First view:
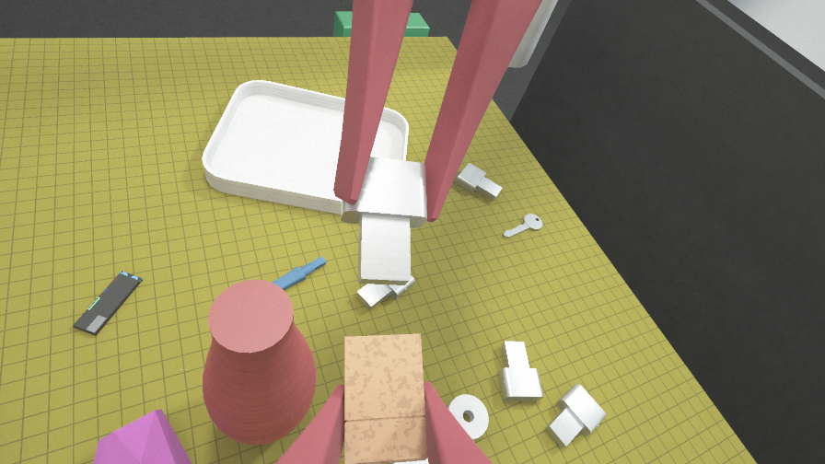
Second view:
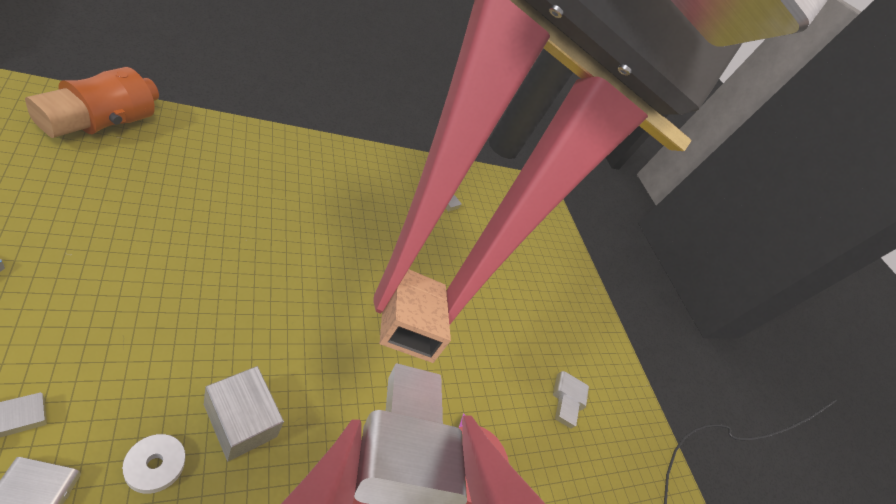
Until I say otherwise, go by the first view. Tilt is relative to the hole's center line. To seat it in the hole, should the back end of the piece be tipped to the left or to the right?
left
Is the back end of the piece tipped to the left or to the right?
right
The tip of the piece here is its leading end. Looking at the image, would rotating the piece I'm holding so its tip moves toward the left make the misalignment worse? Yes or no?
Yes
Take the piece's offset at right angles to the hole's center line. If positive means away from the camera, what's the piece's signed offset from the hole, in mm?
-2 mm
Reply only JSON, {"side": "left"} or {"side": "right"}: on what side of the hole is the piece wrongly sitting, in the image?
{"side": "right"}
